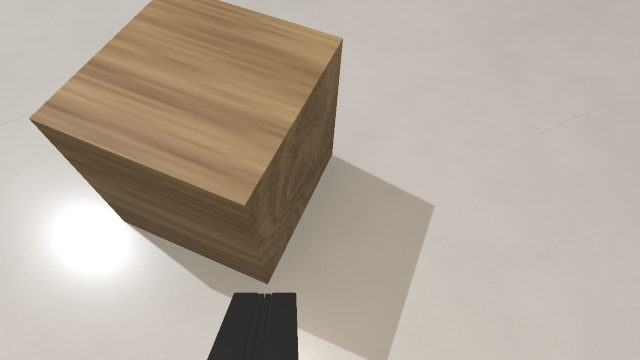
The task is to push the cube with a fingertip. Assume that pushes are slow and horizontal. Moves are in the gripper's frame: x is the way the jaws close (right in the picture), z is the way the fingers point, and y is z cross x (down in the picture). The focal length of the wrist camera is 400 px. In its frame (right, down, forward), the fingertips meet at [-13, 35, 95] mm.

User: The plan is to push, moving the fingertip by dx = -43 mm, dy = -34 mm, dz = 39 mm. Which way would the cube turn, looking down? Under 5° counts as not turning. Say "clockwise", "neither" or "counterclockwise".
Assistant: clockwise
